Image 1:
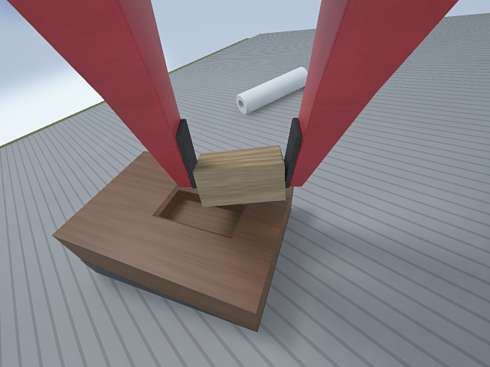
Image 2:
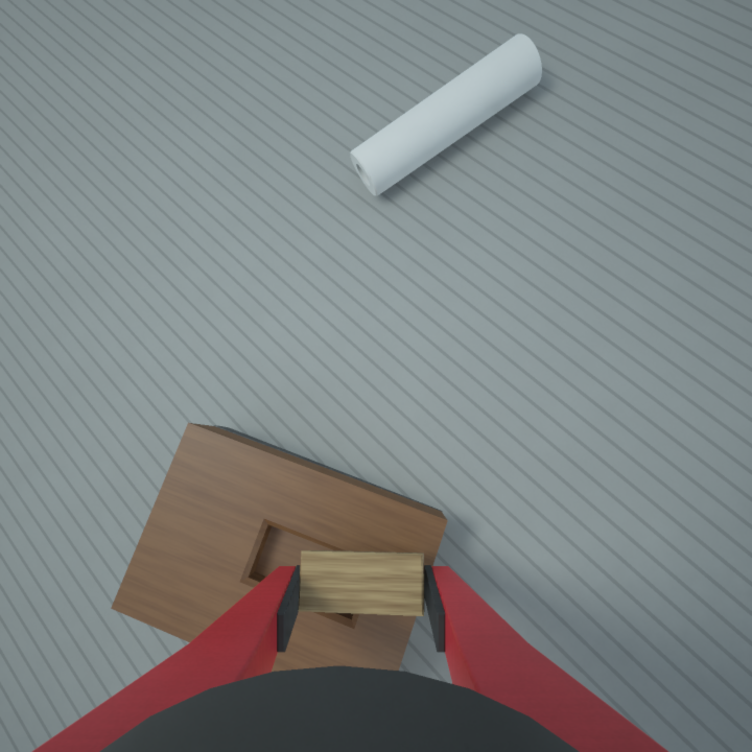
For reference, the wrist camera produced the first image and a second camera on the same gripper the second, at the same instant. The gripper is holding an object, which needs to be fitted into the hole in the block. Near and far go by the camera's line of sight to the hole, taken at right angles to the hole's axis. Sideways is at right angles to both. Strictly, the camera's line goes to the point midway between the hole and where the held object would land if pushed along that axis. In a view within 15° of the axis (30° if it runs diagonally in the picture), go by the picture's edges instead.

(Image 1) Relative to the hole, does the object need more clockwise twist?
Yes.
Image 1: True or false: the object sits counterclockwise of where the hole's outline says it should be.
True.
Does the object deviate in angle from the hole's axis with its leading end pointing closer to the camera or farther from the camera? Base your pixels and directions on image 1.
Closer
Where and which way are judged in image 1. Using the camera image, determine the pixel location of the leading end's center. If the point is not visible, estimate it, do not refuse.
(243, 193)
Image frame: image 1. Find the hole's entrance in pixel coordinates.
(201, 208)
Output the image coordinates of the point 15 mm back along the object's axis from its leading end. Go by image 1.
(240, 168)
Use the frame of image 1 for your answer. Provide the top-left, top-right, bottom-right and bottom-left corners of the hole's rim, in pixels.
(177, 187), (245, 203), (230, 234), (157, 213)
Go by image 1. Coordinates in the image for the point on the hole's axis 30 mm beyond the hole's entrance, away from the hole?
(188, 166)
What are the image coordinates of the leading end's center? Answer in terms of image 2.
(368, 578)
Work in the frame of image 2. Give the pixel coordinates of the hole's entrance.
(308, 572)
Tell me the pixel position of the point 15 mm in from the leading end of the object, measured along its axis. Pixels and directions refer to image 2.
(362, 581)
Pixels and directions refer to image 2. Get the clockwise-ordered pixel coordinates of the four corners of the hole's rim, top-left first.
(266, 525), (370, 566), (351, 621), (246, 578)
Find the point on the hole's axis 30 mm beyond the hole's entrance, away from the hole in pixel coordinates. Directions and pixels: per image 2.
(289, 597)
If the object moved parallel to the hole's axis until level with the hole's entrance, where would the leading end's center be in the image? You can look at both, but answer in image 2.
(370, 571)
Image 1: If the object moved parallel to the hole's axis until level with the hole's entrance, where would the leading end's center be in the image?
(244, 205)
